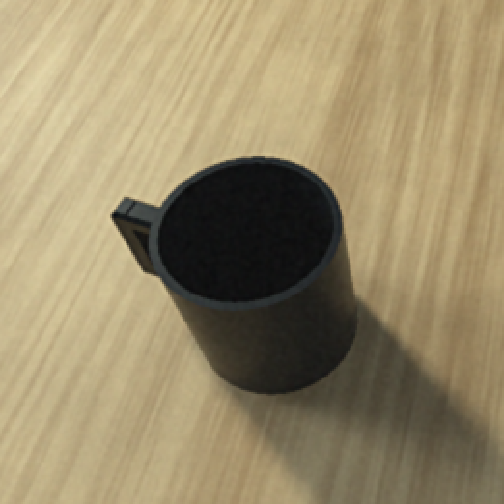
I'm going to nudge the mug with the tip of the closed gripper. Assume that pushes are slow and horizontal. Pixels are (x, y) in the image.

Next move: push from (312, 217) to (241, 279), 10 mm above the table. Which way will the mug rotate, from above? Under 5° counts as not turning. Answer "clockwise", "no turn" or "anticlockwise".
anticlockwise
